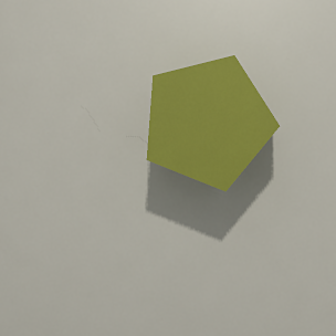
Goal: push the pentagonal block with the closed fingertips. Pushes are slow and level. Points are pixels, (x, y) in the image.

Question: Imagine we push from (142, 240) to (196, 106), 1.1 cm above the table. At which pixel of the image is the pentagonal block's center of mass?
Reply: (208, 124)

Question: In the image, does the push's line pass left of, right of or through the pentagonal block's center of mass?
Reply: Left of it

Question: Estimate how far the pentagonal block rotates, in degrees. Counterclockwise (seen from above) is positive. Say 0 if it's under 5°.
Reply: -25
